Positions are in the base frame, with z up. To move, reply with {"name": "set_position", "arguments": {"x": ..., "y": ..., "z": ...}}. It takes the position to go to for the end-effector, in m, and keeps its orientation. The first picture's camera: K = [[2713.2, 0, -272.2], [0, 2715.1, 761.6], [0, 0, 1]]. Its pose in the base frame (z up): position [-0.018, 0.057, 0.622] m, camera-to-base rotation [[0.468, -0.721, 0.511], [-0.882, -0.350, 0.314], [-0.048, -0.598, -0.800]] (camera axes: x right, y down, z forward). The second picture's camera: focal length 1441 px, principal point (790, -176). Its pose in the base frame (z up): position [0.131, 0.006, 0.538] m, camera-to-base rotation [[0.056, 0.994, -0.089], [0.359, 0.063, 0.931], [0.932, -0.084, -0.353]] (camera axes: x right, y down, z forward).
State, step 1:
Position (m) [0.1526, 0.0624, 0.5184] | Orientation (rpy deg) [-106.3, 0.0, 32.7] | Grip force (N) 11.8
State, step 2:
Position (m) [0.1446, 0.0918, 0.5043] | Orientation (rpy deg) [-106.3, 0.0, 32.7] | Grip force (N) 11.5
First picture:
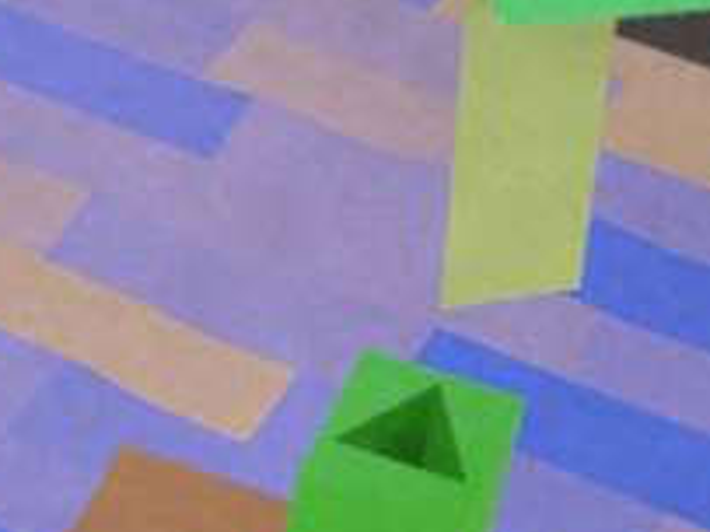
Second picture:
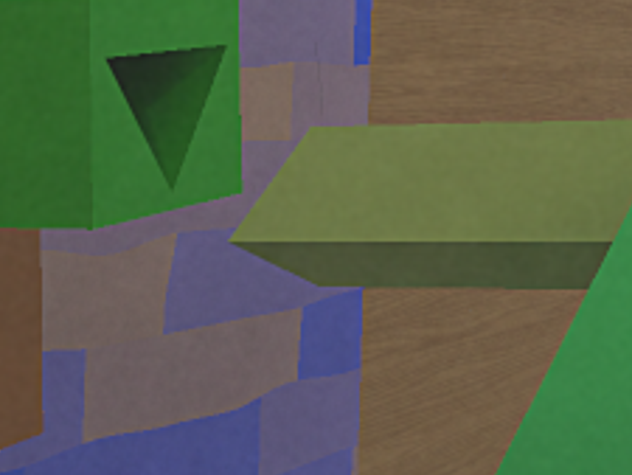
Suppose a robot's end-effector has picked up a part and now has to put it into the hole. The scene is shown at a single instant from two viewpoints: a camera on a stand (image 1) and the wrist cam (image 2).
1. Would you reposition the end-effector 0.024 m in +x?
{"name": "set_position", "arguments": {"x": 0.1686, "y": 0.0918, "z": 0.5043}}
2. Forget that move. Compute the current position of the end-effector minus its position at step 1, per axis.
[-0.0080, 0.0294, -0.0141]
